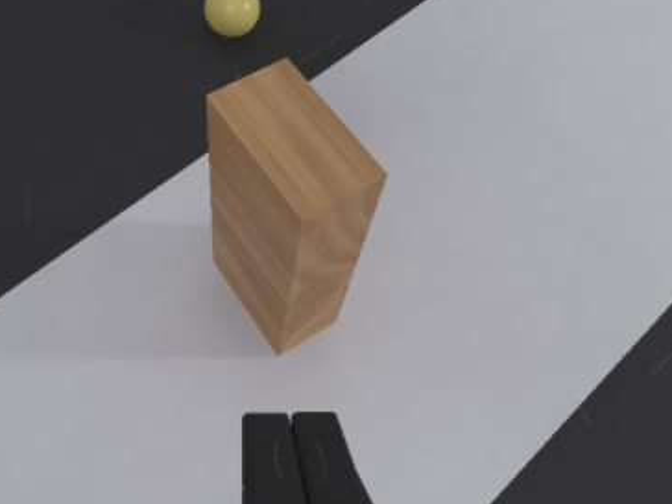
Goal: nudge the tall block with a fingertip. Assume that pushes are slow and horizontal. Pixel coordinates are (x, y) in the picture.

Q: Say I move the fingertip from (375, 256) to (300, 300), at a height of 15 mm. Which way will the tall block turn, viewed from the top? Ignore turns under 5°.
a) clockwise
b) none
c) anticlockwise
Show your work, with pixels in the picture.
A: In the picture, it goes mostly left.
The center of mass is at (281, 227). Projected to the push's height, it's at (275, 277).
The push's line passes below the center of mass.
Pushing left, below the center of mass, turns it clockwise.
Answer: a
